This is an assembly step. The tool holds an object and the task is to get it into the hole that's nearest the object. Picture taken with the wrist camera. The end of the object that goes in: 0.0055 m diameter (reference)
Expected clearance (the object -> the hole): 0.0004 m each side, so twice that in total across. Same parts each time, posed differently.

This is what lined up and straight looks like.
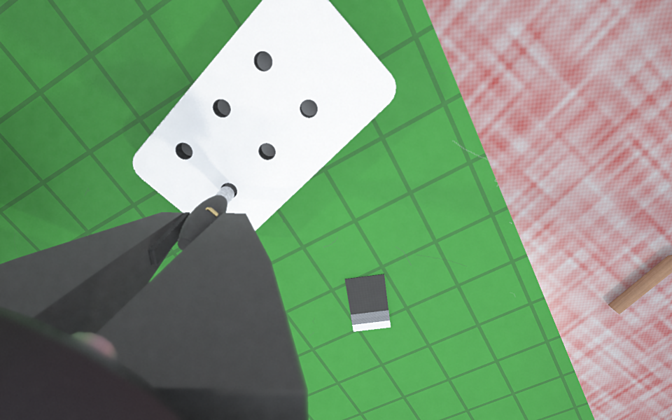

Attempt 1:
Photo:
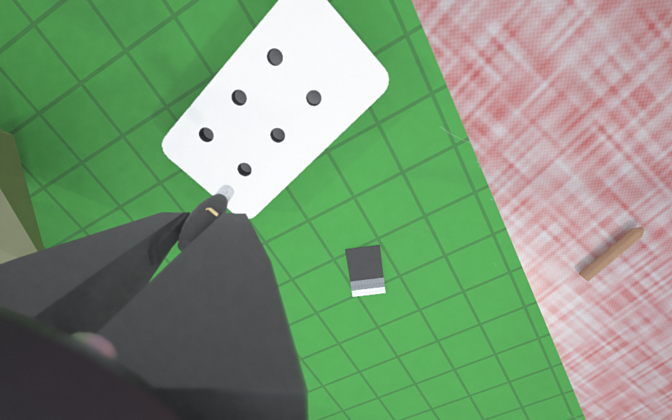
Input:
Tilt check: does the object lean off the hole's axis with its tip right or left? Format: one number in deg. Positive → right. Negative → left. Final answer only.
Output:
-0.1
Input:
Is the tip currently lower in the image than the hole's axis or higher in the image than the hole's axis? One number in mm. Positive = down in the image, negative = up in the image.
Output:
-0.2
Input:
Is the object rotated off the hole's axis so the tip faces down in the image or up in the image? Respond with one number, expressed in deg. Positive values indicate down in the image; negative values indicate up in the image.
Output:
0.0
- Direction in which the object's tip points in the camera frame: [0.01, -0.42, 0.91]
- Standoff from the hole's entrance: 26.9 mm

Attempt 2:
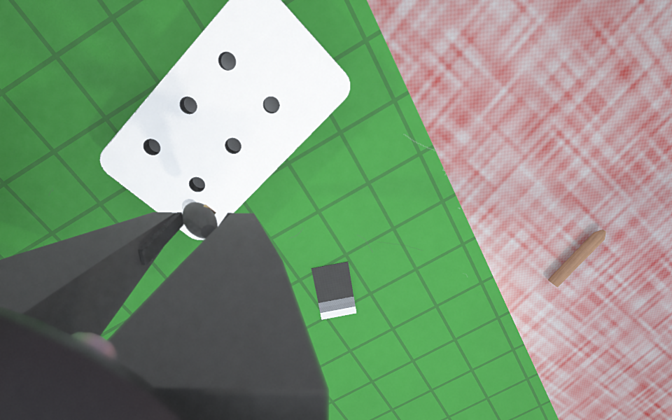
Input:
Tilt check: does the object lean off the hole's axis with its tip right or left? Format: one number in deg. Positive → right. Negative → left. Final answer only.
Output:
-22.1
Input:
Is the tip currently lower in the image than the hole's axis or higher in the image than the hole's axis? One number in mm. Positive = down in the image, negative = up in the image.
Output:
4.4
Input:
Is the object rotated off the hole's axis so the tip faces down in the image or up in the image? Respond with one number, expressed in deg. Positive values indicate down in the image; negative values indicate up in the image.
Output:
7.5
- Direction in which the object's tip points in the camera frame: [-0.46, -0.20, 0.87]
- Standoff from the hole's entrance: 12.9 mm
